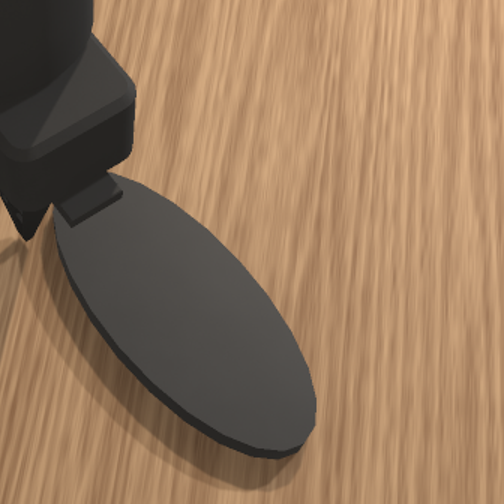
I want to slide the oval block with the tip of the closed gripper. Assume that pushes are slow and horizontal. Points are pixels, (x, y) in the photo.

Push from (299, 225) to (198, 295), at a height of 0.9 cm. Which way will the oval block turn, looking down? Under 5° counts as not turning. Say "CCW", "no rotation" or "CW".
no rotation
